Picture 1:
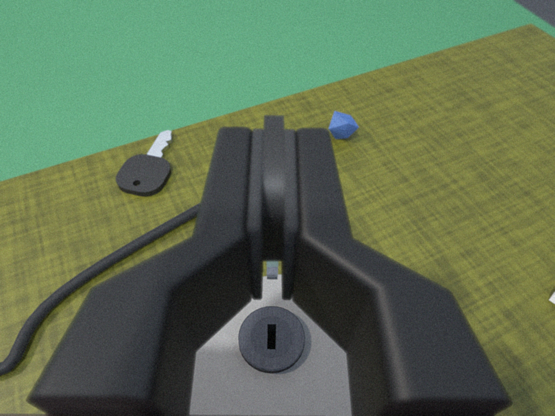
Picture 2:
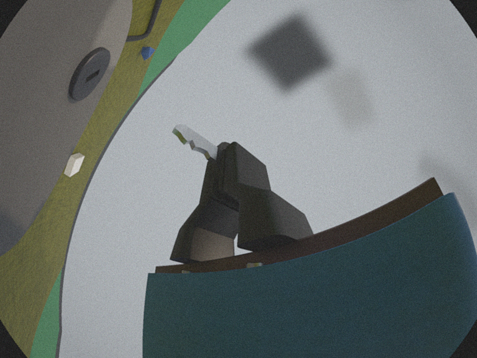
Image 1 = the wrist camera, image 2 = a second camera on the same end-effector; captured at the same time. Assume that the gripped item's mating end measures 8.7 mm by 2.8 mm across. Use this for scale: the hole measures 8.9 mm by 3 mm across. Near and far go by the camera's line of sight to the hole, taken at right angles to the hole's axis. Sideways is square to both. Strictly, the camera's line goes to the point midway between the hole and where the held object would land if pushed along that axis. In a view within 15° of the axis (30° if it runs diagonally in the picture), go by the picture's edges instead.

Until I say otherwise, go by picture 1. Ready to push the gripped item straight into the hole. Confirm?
Yes. It's lined up and straight, so push it straight in.
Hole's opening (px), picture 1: (271, 336)
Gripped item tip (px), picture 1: (272, 275)
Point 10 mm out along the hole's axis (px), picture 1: (271, 324)
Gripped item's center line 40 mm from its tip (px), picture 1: (273, 172)
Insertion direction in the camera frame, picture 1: [-0.02, 0.62, 0.79]
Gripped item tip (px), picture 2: (174, 128)
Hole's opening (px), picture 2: (92, 75)
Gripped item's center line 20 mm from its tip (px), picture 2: (211, 152)
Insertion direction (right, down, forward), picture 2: [-0.70, -0.44, -0.56]
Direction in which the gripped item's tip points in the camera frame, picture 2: [-0.70, -0.44, -0.56]
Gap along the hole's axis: 43.0 mm
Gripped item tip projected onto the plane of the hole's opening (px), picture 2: (92, 75)
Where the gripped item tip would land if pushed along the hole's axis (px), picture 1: (271, 336)

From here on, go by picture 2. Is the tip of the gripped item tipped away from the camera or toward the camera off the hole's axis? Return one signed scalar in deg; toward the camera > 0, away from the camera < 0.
0
